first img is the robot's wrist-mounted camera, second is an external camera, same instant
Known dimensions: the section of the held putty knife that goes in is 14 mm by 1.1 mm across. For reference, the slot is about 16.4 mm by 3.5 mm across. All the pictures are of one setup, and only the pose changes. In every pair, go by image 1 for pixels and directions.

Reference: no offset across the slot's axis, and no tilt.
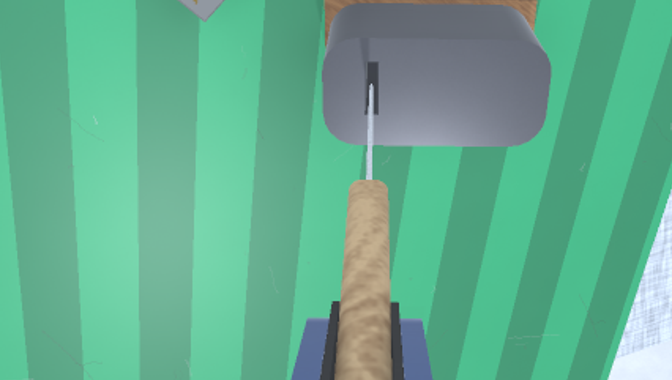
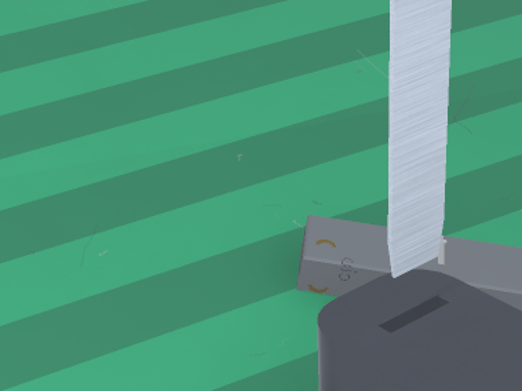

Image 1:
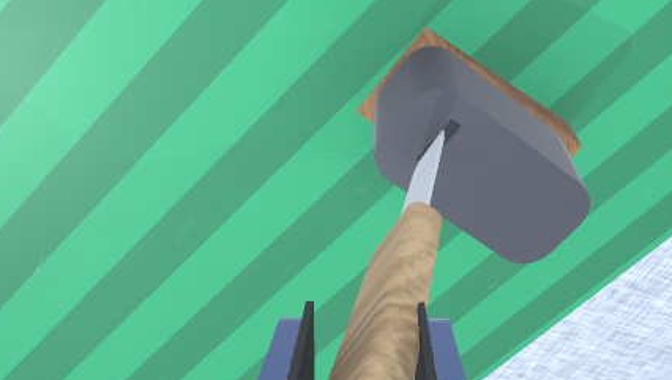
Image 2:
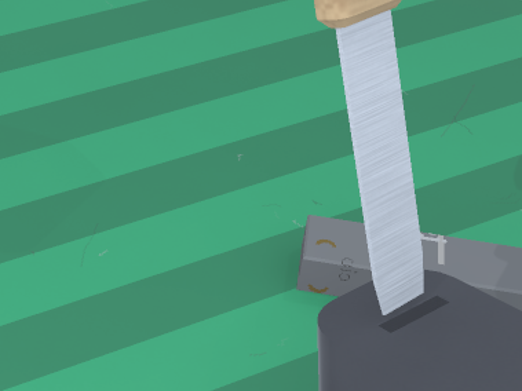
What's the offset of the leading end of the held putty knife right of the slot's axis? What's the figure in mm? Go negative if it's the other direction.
-2.2
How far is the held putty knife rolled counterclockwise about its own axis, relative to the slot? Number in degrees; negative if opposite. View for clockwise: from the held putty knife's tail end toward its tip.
6
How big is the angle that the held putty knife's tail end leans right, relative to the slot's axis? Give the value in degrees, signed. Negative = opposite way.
-7
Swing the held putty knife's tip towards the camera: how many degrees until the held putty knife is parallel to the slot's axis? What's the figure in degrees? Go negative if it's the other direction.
9
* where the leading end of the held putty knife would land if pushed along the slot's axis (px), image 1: (430,143)
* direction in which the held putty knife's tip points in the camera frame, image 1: [0.15, -0.33, 0.93]

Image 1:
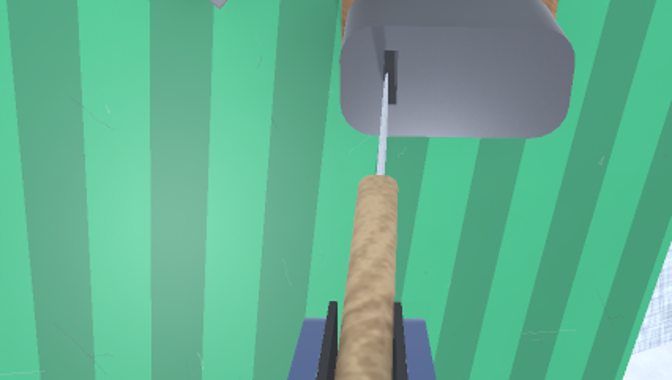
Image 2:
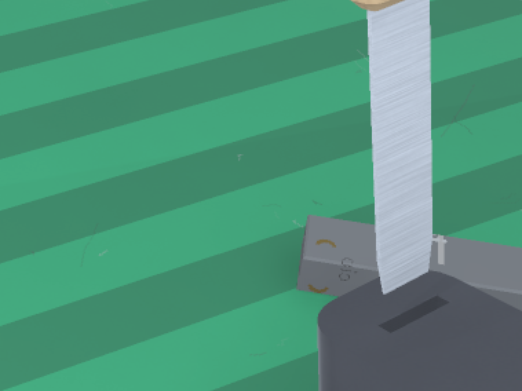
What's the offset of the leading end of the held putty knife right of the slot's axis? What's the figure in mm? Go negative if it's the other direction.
-1.0
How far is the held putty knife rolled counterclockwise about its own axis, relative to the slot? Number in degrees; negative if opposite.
0
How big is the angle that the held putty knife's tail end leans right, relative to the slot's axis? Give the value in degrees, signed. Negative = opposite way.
-2
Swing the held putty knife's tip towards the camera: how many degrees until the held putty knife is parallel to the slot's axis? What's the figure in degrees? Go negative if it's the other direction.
-1
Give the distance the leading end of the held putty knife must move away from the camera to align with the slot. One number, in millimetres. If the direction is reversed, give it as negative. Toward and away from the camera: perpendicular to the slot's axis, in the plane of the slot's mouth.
-1.5
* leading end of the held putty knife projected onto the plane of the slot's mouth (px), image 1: (386,83)
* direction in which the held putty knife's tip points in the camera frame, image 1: [0.03, -0.48, 0.88]

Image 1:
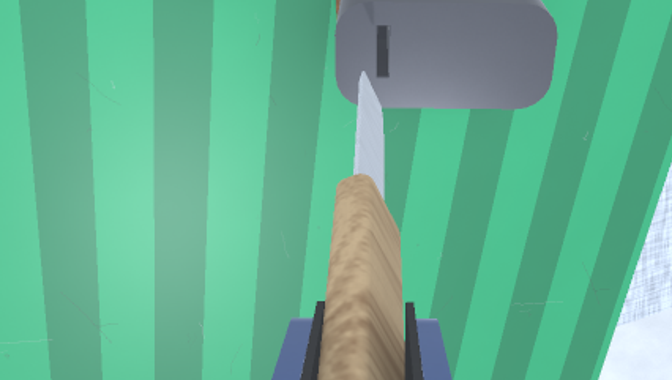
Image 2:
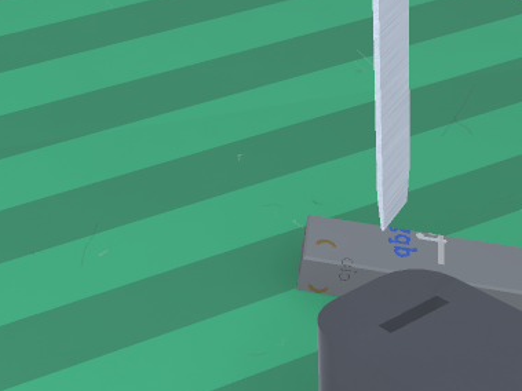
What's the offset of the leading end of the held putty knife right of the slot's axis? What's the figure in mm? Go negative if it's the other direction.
-3.1
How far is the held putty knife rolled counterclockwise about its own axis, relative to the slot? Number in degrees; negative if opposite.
24
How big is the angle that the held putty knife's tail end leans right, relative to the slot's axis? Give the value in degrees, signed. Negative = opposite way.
0
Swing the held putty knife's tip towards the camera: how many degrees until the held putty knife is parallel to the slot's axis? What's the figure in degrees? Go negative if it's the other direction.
-2
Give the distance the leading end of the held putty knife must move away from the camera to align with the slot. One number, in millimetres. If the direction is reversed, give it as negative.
-2.7
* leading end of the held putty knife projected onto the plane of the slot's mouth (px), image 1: (372,60)
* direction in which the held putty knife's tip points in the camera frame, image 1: [0.00, -0.49, 0.87]

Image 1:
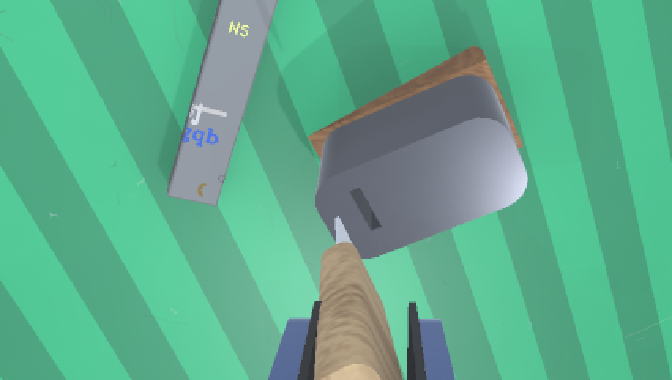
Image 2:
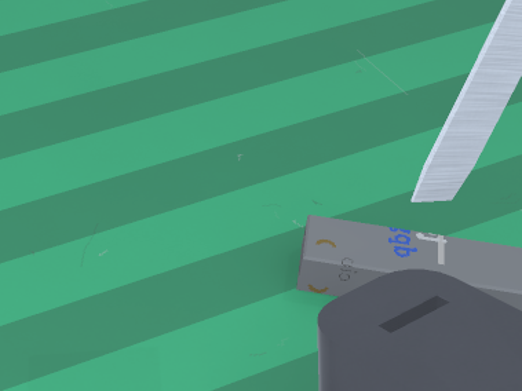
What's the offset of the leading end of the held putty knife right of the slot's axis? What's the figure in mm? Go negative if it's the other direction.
-5.4
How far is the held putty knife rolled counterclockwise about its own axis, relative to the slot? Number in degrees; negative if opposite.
-1
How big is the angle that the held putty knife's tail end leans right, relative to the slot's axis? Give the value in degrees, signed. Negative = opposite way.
3
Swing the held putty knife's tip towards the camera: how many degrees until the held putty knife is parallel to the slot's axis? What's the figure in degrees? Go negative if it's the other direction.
23
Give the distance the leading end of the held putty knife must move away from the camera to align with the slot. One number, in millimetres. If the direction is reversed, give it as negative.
4.7
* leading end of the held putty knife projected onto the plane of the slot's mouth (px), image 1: (349,196)
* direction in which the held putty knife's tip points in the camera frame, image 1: [-0.07, -0.06, 1.00]

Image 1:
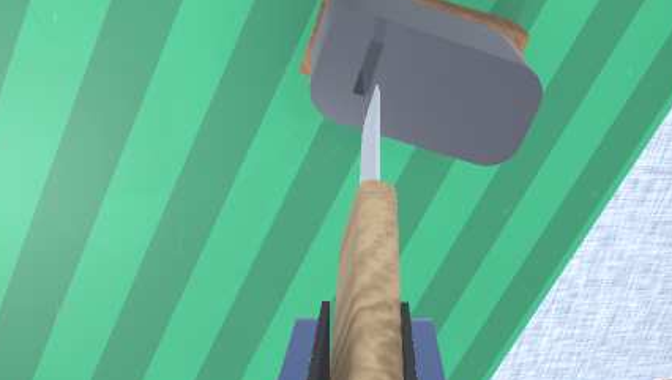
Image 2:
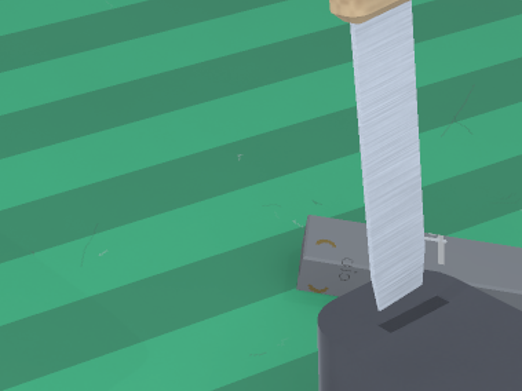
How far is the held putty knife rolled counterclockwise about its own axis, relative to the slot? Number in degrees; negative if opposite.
3
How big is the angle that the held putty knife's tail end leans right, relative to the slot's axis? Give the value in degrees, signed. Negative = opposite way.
-4
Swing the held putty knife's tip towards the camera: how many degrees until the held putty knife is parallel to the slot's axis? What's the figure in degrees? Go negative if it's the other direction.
-1
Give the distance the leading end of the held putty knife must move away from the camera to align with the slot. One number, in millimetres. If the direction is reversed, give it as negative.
-7.5
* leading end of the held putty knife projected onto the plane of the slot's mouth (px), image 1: (369,93)
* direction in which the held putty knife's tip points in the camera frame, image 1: [0.00, -0.45, 0.89]
